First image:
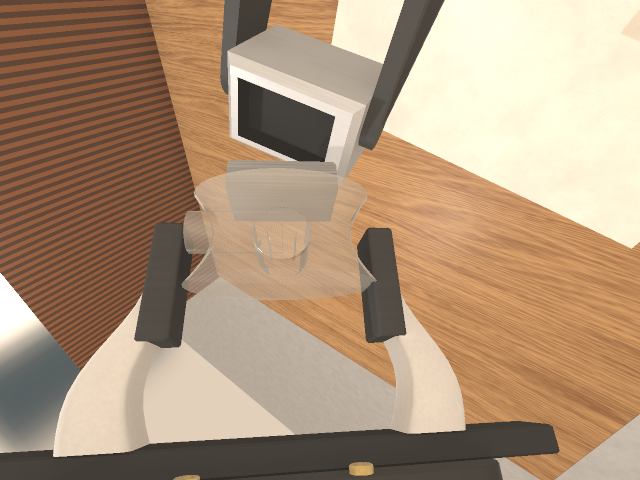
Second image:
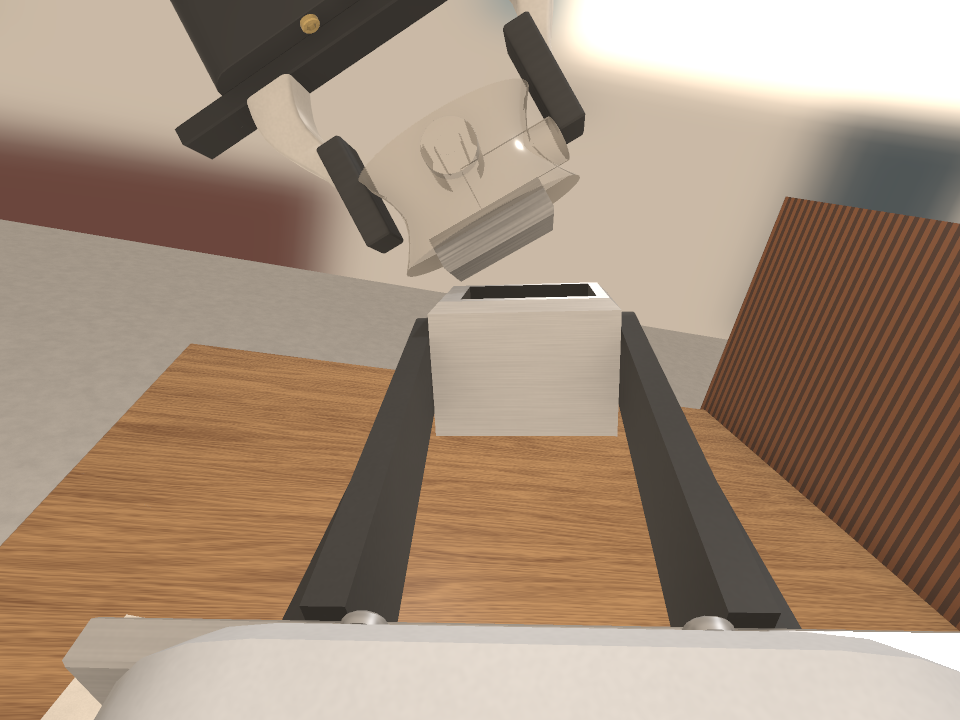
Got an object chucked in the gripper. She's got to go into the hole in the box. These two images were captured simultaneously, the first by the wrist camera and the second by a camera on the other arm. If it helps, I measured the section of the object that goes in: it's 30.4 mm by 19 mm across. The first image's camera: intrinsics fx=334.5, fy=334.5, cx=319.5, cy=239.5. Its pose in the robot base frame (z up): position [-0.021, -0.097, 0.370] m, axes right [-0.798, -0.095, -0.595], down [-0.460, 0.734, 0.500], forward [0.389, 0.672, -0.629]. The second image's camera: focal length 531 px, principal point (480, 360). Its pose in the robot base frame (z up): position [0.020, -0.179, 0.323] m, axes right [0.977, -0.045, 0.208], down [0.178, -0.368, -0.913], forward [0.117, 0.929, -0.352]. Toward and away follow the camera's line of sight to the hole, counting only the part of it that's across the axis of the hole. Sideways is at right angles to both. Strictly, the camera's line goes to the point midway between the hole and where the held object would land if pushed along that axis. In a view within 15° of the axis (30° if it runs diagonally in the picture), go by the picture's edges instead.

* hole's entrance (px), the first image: (282, 126)
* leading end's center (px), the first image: (283, 179)
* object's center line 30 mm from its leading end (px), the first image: (282, 271)
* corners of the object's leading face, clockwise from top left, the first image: (230, 159), (333, 162), (326, 195), (239, 194)
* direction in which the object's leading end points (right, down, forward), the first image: [-0.04, -0.91, 0.42]
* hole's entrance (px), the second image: (528, 290)
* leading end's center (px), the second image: (504, 250)
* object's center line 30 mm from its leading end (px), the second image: (450, 150)
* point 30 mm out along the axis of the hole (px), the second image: (526, 160)
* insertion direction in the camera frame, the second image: [0.04, 0.96, 0.28]
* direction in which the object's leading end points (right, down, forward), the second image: [0.47, 0.88, -0.04]
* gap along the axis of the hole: 9 mm
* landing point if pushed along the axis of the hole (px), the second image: (504, 284)
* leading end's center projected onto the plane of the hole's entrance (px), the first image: (295, 164)
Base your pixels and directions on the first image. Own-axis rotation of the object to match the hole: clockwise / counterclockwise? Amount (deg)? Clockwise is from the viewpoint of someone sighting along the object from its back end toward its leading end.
clockwise, 3°
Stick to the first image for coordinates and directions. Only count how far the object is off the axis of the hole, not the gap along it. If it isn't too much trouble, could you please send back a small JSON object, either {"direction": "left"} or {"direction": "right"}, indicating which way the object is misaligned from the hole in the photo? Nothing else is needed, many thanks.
{"direction": "right"}
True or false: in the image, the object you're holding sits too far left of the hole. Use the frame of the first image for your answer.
False
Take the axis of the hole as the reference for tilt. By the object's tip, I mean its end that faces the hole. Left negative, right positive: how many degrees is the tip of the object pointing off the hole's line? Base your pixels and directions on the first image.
-32°
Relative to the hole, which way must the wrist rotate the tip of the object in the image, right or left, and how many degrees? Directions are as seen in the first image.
Right, 32 degrees
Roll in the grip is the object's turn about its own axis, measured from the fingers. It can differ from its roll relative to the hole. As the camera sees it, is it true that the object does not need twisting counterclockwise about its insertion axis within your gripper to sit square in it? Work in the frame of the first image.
Yes
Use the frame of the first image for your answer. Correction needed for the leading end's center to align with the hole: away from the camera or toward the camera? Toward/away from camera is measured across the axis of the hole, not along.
toward
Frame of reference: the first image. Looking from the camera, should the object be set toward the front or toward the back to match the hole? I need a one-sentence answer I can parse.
It should be set toward the front.
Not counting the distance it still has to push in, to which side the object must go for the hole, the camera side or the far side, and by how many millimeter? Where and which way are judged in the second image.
To the camera side, 11 mm.
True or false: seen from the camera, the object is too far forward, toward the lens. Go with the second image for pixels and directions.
False
